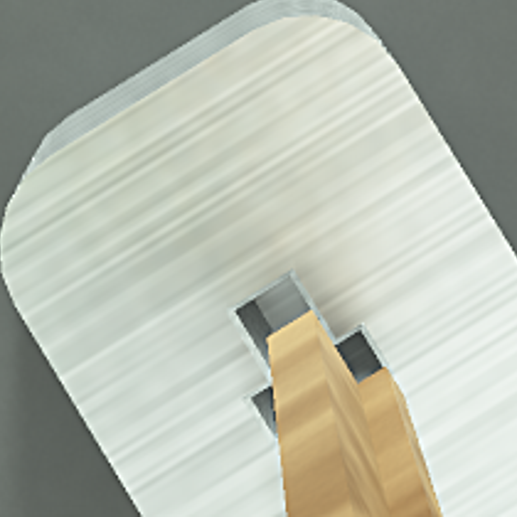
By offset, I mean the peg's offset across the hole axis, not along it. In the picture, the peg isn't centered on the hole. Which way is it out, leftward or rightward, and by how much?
Rightward, 2.2 mm
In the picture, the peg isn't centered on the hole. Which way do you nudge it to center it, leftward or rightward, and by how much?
Leftward, 2.2 mm
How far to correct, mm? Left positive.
2.2 mm
